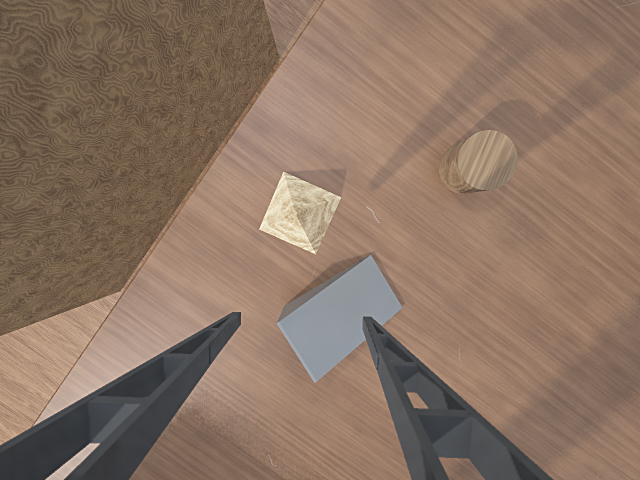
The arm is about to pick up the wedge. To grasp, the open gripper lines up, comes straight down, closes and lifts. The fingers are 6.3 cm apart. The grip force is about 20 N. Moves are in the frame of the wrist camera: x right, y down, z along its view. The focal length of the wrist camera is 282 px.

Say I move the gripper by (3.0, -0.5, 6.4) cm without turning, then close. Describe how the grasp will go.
It slips out of the fingers as they lift.
